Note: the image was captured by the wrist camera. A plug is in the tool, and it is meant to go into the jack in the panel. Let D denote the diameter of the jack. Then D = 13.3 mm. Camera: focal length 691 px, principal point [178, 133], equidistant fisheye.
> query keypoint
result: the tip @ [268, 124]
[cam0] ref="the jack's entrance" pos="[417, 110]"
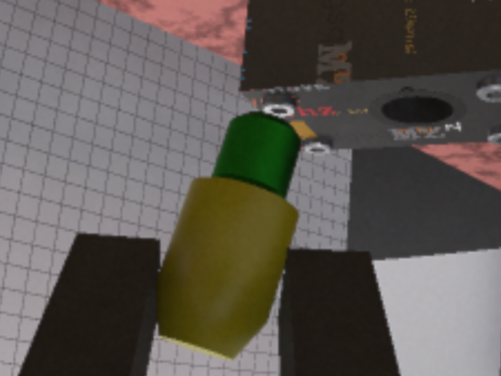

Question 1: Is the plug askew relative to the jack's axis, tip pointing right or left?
right
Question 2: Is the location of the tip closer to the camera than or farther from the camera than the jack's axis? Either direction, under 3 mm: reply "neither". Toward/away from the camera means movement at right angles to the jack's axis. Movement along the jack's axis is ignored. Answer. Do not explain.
closer
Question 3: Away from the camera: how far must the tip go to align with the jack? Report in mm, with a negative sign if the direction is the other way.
7.9
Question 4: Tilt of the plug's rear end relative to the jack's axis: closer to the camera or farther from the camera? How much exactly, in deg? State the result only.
4.3° closer
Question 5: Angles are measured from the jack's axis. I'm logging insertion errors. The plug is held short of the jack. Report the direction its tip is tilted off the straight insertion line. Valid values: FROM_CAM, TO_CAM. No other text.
FROM_CAM
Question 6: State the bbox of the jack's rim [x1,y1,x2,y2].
[381, 95, 453, 123]
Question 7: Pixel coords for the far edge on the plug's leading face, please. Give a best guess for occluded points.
[270, 134]
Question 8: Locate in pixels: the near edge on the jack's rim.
[421, 96]
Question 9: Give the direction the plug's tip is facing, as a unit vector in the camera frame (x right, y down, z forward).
[0.32, -0.89, 0.34]
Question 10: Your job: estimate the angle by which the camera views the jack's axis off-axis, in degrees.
68.1
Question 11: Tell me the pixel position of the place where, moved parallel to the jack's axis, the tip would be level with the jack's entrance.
[271, 86]
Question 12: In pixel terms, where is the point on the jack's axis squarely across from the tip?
[417, 146]
